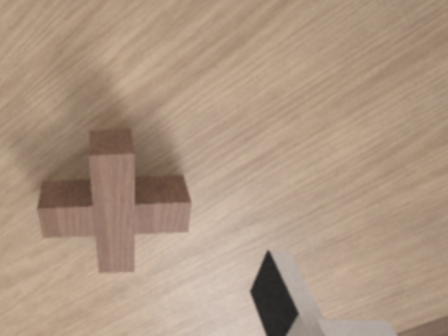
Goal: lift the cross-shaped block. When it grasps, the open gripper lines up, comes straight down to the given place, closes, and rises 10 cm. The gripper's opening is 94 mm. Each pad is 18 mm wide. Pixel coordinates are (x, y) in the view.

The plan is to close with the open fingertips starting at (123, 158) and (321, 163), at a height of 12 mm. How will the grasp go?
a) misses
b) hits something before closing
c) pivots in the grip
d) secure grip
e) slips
b
